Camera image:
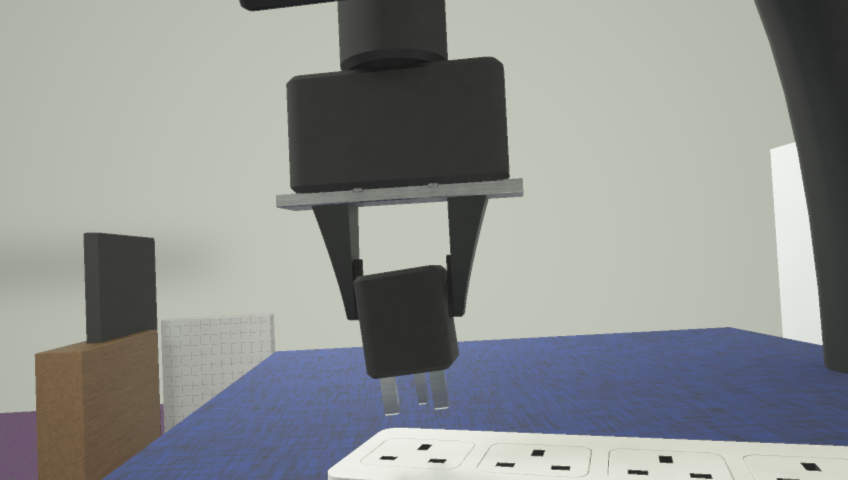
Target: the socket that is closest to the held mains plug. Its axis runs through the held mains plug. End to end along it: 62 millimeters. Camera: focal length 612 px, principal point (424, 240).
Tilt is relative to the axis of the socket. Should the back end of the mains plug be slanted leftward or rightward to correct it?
It should be slanted rightward.
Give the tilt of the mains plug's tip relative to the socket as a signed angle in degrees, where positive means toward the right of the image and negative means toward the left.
+6°
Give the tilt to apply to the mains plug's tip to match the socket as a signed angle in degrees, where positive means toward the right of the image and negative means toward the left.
-6°
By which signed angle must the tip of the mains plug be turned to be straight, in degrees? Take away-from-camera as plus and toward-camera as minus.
+2°
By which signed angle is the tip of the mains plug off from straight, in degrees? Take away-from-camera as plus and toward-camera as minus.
-2°
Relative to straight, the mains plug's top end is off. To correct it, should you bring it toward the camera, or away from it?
toward
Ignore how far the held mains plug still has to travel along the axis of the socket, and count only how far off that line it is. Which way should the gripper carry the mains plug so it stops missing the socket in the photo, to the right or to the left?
It should carry it to the left.
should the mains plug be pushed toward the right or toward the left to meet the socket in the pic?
toward the left
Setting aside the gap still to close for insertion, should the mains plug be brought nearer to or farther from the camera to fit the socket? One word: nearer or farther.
nearer
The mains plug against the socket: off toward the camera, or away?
away
